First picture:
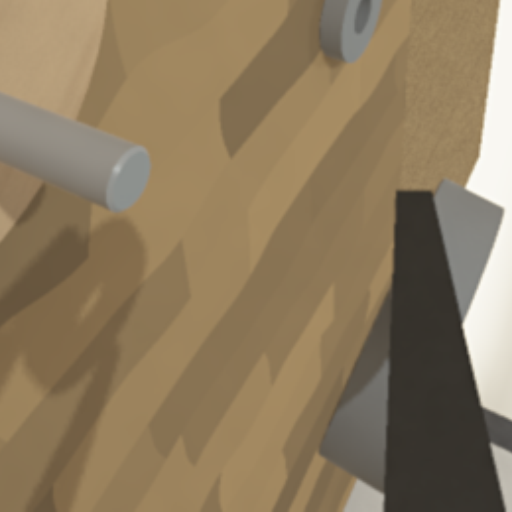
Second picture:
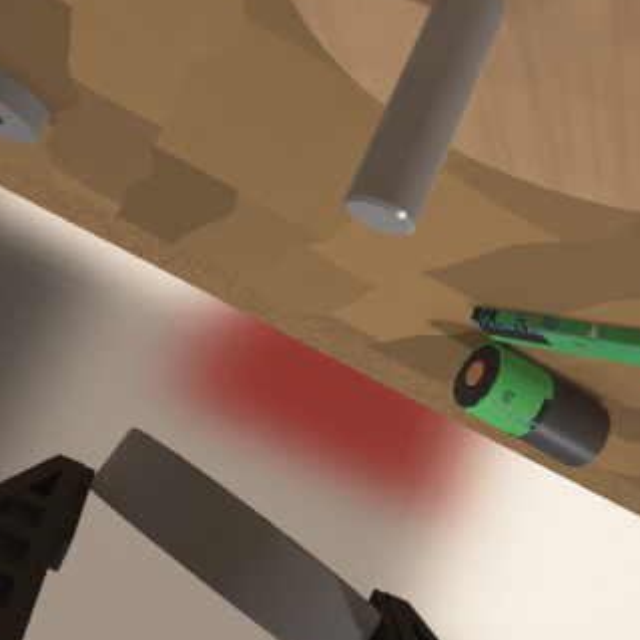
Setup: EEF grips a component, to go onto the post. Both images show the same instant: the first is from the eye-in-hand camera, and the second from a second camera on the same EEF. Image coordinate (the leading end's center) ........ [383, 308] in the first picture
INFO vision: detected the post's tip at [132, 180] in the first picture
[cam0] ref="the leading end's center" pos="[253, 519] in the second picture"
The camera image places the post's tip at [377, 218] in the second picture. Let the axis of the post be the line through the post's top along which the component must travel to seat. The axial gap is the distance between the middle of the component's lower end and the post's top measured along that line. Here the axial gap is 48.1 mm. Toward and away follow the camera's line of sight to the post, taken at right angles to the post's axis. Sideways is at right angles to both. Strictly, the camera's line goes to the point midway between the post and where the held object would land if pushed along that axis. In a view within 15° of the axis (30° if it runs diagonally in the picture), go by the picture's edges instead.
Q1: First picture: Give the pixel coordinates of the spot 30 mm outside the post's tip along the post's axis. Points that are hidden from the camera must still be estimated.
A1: [286, 243]
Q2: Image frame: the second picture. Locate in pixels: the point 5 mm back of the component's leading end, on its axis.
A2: [231, 551]
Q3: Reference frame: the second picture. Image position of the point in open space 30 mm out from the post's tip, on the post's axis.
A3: [298, 397]
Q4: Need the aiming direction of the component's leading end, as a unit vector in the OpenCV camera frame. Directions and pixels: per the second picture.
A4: [0.59, -0.76, 0.26]
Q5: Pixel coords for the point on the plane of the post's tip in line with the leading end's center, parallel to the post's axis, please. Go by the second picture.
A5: [387, 213]
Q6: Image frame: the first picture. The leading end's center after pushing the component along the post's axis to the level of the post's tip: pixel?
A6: [117, 196]
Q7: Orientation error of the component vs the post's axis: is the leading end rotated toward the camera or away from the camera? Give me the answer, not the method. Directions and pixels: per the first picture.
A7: toward
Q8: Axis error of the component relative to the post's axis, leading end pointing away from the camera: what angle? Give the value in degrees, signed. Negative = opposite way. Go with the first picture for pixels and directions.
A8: -10
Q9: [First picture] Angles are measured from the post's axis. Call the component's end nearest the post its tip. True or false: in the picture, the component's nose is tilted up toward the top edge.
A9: True
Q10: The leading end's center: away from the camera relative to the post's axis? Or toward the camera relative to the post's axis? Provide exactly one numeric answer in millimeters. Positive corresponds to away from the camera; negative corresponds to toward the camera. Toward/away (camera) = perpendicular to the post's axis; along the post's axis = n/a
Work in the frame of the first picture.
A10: -2
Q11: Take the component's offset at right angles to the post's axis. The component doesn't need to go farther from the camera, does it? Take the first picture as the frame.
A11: Yes, it does.
